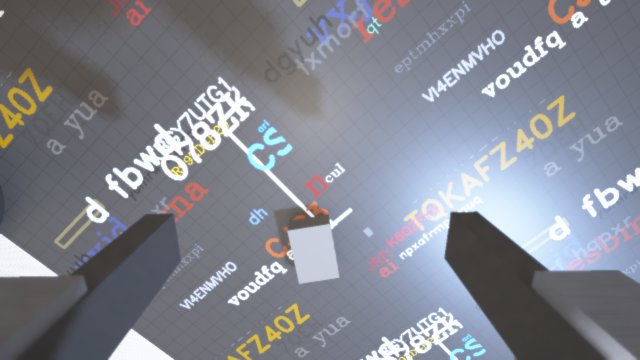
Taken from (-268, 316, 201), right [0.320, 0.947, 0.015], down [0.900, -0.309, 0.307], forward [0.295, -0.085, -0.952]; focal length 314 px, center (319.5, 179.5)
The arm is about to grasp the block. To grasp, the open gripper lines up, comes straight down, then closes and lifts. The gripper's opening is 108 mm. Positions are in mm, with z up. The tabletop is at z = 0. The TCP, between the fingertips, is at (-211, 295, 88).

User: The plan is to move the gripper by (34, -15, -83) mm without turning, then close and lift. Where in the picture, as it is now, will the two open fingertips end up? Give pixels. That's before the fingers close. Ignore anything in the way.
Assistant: (230, 227) and (386, 226)

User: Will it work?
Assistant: Yes

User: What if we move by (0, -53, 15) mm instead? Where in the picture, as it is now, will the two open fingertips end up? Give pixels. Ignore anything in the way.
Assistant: (28, 300) and (322, 296)

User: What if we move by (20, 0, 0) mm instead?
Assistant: (200, 278) and (456, 275)

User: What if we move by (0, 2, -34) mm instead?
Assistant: (209, 203) and (423, 202)

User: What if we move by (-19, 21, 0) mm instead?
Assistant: (206, 178) and (491, 176)
